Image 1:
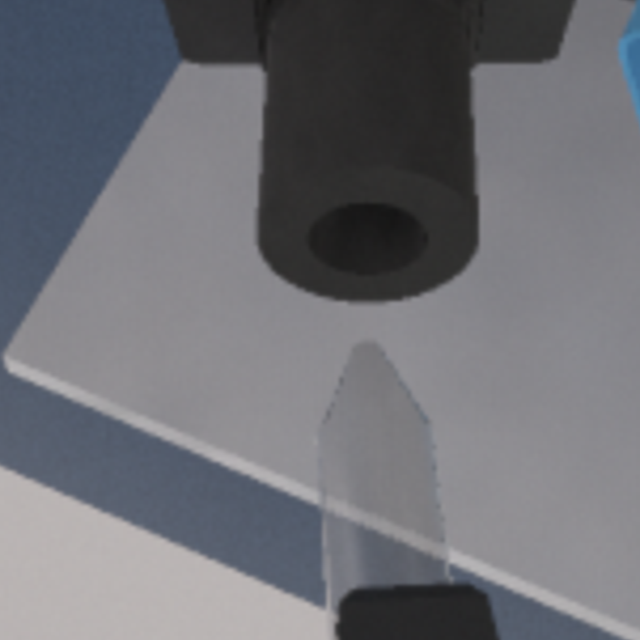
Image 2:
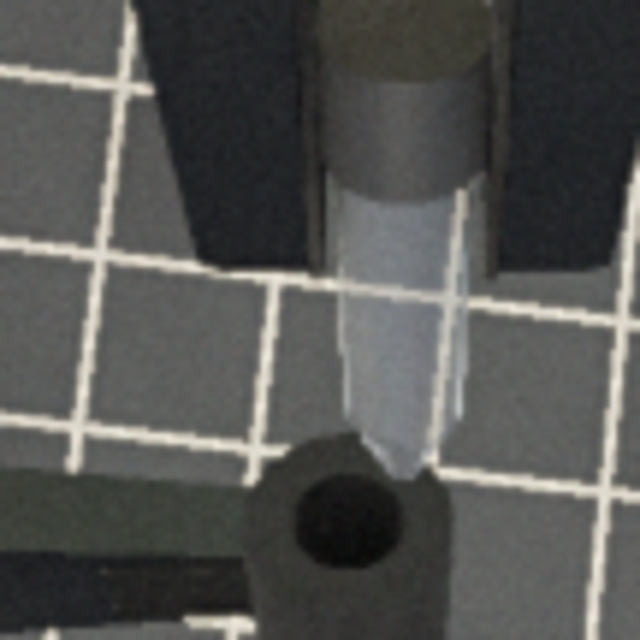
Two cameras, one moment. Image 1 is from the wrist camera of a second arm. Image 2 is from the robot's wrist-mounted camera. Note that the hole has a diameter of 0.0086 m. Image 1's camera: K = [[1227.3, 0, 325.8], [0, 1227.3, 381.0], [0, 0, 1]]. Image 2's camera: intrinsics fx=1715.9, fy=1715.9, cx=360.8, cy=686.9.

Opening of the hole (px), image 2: [348, 521]
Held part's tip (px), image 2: [403, 470]
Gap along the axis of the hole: 7 mm
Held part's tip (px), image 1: [366, 348]
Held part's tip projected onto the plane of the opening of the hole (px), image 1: [367, 273]
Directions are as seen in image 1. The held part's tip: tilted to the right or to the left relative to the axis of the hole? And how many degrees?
4.6° left
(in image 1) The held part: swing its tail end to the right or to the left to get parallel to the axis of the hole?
Left
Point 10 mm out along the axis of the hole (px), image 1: [367, 358]
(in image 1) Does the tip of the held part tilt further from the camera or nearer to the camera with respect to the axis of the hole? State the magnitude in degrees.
0.1° further
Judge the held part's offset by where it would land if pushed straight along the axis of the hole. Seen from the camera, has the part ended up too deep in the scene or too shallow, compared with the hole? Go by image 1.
Too deep
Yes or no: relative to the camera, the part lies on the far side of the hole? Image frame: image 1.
Yes
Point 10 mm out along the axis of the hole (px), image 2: [344, 443]
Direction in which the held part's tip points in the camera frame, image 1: [-0.06, -0.86, 0.51]
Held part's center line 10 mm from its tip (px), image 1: [378, 473]
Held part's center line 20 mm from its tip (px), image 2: [403, 265]
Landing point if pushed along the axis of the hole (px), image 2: [402, 520]
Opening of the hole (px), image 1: [367, 240]
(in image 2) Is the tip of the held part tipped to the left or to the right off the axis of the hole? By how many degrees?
0.1° right
